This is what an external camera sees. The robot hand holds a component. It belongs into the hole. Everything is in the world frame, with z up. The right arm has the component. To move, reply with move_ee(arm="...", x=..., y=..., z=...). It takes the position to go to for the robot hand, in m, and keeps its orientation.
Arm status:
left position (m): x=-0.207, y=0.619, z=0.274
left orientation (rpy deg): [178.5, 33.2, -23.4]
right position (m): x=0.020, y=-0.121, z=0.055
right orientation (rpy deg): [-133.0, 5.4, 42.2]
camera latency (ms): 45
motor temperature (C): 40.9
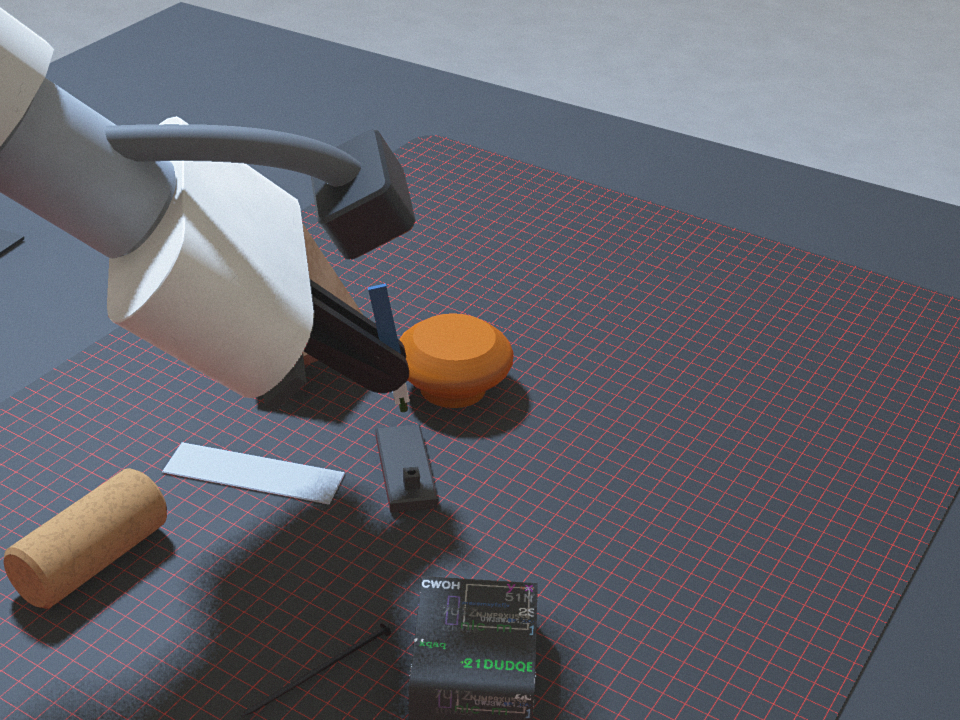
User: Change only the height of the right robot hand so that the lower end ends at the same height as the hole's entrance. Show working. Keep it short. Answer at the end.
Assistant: Now at x=0.020, y=-0.121, z=0.055
Move by x=0.000, y=0.000, z=-0.023
x: 0.020 + 0.000 = 0.020
y: -0.121 + 0.000 = -0.121
z: 0.055 - 0.023 = 0.032
Final answer: move_ee(arm="right", x=0.020, y=-0.121, z=0.032)
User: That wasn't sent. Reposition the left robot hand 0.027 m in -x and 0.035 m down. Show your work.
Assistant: Now at x=-0.207, y=0.619, z=0.274
Move by x=-0.027, y=0.000, z=-0.035
x: -0.207 - 0.027 = -0.234
y: 0.619 + 0.000 = 0.619
z: 0.274 - 0.035 = 0.239
Final answer: move_ee(arm="left", x=-0.234, y=0.619, z=0.239)
